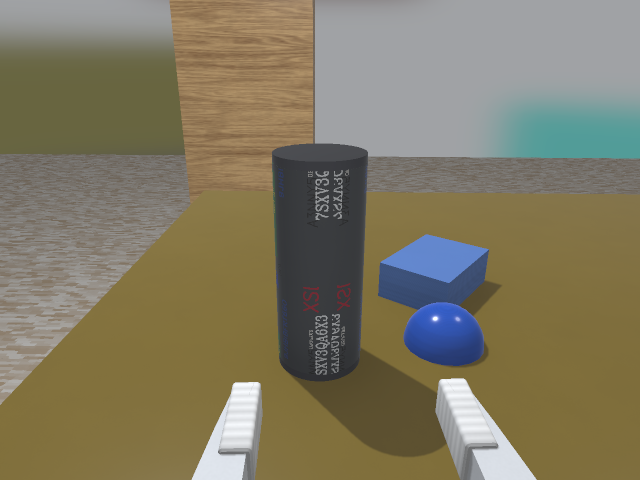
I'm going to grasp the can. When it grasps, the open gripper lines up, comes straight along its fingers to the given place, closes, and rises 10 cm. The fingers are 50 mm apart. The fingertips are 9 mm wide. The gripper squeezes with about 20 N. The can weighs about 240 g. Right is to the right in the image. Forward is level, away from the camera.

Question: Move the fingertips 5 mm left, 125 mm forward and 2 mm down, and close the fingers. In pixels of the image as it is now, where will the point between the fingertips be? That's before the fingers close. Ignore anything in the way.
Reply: (326, 241)

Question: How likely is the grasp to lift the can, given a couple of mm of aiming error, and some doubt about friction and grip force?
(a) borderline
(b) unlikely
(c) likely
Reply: b

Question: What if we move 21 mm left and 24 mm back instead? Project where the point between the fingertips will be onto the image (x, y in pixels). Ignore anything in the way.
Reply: (265, 466)

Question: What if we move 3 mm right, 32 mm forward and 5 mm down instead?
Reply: (351, 347)

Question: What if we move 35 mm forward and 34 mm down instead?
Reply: (341, 407)

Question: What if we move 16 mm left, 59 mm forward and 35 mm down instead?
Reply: (302, 370)

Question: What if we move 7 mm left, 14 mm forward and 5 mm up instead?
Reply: (325, 354)

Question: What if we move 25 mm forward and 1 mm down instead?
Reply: (345, 348)
